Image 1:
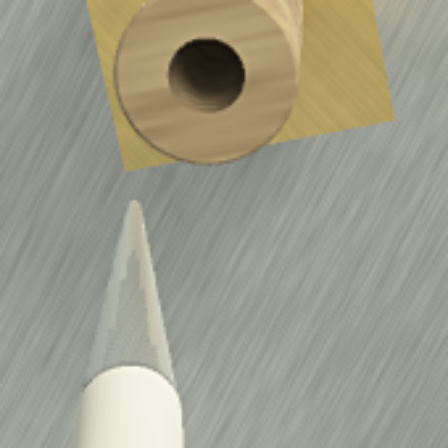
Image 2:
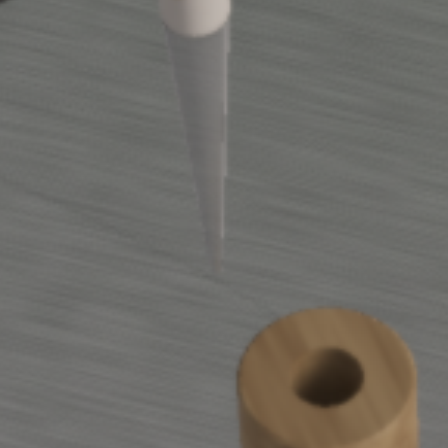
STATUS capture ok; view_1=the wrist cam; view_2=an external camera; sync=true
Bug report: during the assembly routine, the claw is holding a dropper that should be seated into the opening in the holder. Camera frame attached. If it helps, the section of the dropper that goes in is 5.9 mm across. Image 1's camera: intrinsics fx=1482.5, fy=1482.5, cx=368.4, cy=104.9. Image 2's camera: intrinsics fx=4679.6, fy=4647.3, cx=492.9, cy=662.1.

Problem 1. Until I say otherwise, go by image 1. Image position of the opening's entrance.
(206, 75)

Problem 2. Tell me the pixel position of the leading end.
(134, 206)

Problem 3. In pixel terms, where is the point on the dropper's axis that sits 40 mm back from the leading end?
(129, 386)

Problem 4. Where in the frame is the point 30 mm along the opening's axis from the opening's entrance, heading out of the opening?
(178, 145)

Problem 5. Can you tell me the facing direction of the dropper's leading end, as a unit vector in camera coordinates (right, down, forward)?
[-0.15, -0.21, 0.97]

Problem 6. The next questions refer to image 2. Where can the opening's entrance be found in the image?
(326, 376)

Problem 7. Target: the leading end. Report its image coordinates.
(216, 268)

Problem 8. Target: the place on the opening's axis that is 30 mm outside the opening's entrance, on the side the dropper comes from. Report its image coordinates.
(318, 185)

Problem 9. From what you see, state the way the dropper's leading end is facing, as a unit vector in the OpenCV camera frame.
[-0.01, 0.44, 0.90]

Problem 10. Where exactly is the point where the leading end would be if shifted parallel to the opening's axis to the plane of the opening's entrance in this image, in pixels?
(221, 346)

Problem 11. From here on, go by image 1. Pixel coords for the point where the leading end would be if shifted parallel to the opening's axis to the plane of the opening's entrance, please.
(149, 172)

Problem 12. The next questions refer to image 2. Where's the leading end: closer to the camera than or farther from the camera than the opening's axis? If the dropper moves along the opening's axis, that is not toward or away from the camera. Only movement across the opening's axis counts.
farther

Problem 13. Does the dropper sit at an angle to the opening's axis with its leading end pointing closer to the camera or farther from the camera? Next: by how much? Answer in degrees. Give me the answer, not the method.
farther, 6 degrees

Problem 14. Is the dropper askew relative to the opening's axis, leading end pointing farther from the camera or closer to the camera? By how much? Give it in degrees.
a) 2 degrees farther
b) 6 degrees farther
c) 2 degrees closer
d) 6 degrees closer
b

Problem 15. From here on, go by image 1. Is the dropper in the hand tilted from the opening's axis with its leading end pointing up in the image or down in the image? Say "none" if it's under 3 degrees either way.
none
